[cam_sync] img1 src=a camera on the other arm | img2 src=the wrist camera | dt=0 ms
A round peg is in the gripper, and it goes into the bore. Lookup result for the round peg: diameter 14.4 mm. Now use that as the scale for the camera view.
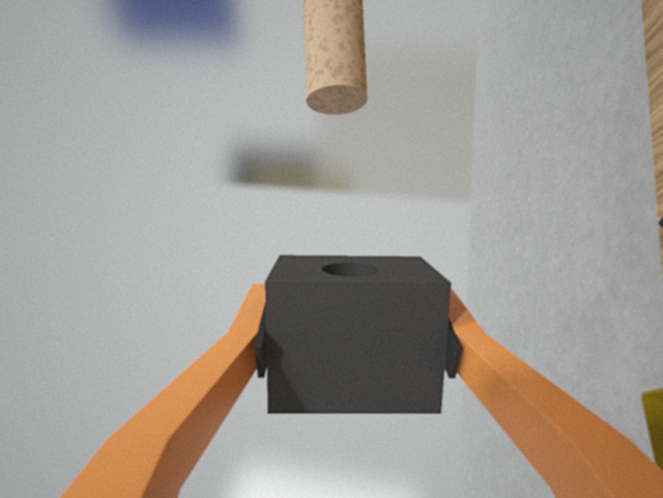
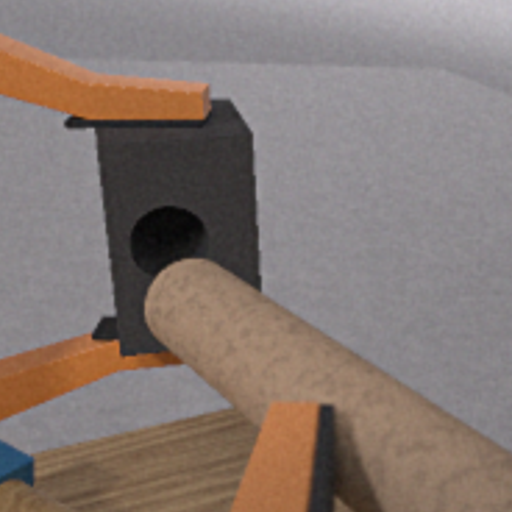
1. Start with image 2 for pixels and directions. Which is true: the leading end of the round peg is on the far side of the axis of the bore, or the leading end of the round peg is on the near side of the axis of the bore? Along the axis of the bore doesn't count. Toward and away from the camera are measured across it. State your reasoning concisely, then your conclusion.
Image 2: tip at x=190, y=304, bore at x=169, y=243
Image 1: tip at x=336, y=101, bore at x=350, y=269
Let g be the gap along the axis, d the offset away from image 2's camera, and s the offset to the right in image 2
s ≈ 0.9 mm
In image 2 it looks 9.7 mm out along the axis: 0.33 g + 0.94 d - 0.01 s = 9.7
In image 1 it looks 39.4 mm out along the axis: 0.97 g + 0.05 d + 0.24 s = 39.4
Solving: g = 40.6 mm, d = -3.9 mm
So: Near side

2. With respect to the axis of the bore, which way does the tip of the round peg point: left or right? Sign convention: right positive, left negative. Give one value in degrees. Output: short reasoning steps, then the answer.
Tip at x=190, y=304
50 mm back along its center line: x=358, y=430
If it were straight, that would be at x=235, y=476
The difference has a component of 131.3 px right
At about 9.07 px/mm, that's 131.3 / 9.07 = 14.5 mm
Its rear end leans asin(14.5 / 50) = 17° that way, so its tip points left
So: -17
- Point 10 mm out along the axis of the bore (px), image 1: x=351, y=230
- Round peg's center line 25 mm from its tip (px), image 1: x=332, y=1
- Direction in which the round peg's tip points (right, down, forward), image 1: [0.04, 0.99, -0.10]
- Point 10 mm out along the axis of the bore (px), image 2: x=174, y=261
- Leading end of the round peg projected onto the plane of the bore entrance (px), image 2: x=169, y=222
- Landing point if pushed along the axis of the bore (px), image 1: x=334, y=268
